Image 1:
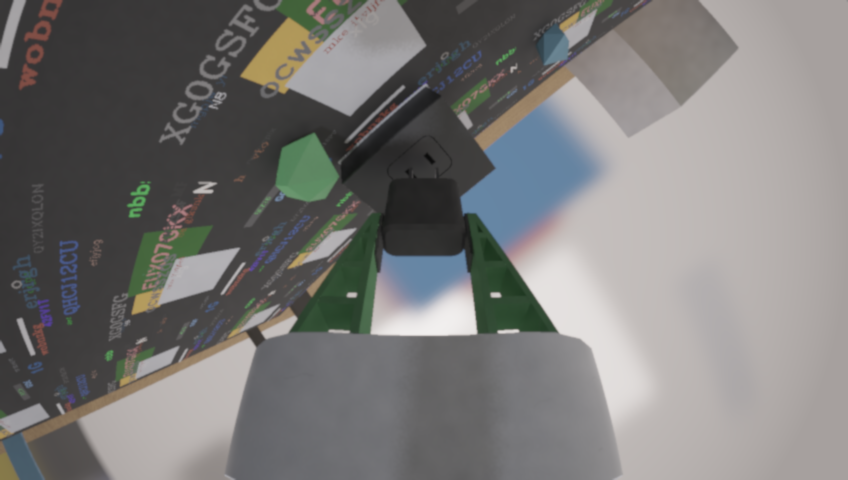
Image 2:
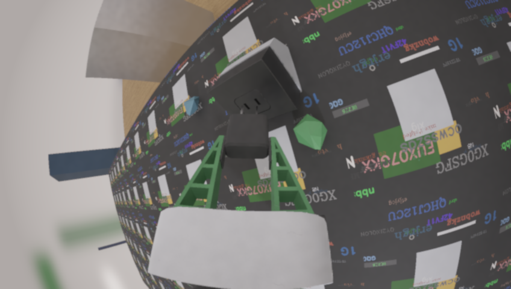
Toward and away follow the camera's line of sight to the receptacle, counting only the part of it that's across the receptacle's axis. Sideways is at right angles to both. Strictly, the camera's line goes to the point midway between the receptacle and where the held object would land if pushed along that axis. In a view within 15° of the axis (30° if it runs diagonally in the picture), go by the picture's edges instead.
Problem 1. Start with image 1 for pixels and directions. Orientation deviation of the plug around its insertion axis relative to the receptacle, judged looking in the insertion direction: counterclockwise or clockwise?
clockwise

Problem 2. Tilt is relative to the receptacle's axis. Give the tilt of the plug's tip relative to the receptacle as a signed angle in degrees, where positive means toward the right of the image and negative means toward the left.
+15°

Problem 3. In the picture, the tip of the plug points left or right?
right

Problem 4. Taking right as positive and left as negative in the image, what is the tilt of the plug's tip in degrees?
15°
